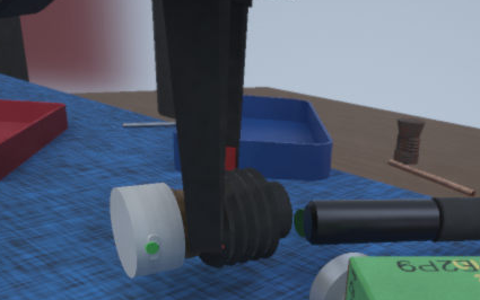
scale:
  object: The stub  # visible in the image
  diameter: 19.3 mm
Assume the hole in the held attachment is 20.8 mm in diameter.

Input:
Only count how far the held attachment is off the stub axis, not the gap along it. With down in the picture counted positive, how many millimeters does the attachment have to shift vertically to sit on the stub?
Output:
5.7 mm
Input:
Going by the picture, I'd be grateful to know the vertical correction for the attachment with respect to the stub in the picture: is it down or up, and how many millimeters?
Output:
Down, 5.7 mm
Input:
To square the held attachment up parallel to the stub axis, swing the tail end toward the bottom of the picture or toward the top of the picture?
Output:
up
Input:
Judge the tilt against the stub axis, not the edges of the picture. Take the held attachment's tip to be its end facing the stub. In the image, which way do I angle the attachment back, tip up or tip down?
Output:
Tip down
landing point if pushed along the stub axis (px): (305, 209)
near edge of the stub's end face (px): (312, 223)
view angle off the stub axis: 76°
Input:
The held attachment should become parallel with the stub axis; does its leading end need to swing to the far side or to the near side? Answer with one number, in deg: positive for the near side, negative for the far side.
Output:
17
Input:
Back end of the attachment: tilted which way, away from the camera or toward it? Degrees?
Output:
Toward the camera, 17°
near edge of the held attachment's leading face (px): (292, 208)
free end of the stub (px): (307, 222)
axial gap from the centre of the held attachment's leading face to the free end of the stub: 11.7 mm
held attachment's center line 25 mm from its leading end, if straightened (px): (217, 210)
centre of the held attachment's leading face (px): (278, 209)
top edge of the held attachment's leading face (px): (274, 181)
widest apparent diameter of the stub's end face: 36 px
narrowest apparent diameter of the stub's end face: 9 px
